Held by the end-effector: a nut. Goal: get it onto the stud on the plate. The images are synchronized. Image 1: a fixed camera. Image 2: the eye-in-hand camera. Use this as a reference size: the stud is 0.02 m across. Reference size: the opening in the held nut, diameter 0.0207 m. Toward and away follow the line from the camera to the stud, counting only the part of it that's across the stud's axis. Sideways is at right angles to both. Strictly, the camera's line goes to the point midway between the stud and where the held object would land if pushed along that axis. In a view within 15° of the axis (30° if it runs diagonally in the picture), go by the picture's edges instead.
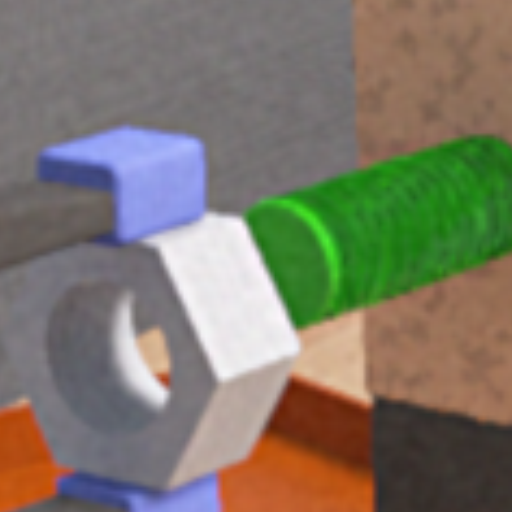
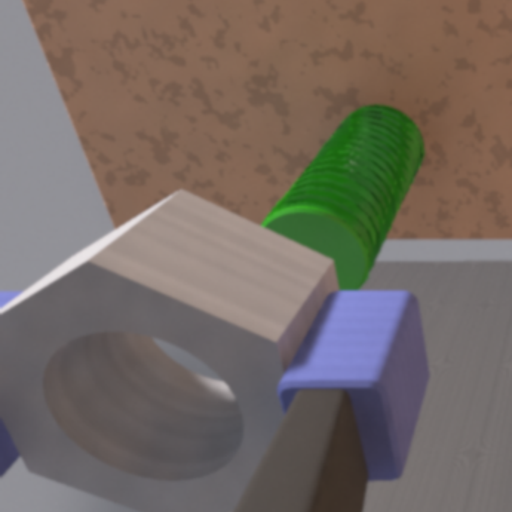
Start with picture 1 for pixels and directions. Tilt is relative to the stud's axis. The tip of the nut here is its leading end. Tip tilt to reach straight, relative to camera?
3.5° toward the camera.
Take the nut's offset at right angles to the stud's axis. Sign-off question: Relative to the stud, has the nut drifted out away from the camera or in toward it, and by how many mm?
In toward the camera, 9 mm
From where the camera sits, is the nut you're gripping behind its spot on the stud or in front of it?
In front
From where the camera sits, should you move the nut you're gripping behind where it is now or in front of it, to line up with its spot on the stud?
Behind
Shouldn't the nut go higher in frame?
Yes
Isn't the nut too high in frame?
No
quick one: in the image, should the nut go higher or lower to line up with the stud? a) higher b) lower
a
